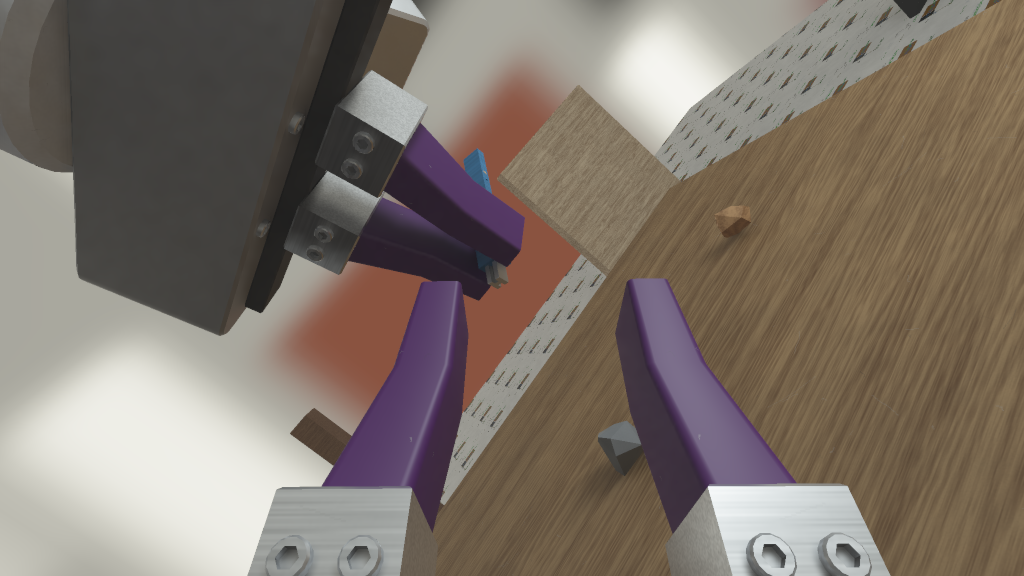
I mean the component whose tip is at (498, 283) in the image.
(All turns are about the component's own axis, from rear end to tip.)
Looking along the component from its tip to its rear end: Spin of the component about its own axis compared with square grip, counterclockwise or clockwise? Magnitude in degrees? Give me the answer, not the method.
17 degrees clockwise
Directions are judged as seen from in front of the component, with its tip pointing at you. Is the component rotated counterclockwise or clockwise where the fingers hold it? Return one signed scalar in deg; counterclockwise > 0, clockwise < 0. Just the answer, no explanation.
-17
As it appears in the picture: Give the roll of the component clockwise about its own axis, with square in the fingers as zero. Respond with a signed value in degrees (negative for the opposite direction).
17
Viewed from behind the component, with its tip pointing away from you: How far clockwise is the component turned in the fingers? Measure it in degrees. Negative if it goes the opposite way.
-17
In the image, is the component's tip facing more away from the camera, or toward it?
Toward
